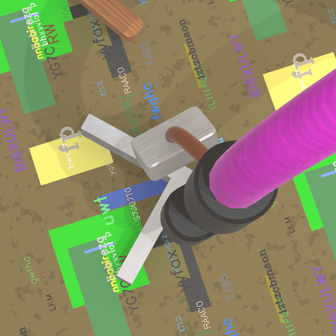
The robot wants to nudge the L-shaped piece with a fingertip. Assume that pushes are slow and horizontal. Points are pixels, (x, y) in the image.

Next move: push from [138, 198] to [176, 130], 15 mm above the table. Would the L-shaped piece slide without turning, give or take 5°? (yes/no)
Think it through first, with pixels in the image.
In the image, it goes mostly up.
The center of mass is at [143, 190].
The push's line passes through the center of mass.
Pushing up, through the center of mass, slides it with almost no turn.
Answer: yes
